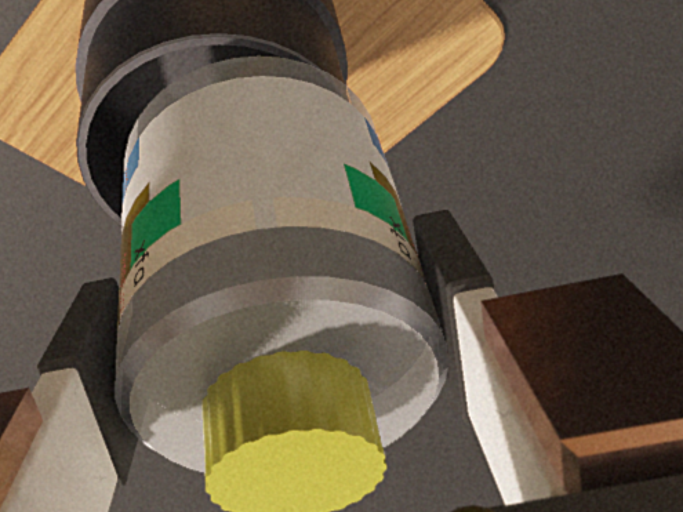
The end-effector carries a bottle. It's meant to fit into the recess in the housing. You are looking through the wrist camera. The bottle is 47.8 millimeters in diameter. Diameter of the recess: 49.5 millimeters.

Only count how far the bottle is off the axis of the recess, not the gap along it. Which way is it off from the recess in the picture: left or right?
Right

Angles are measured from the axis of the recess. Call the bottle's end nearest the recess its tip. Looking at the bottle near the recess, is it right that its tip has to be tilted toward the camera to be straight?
Yes

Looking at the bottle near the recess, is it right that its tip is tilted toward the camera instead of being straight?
No
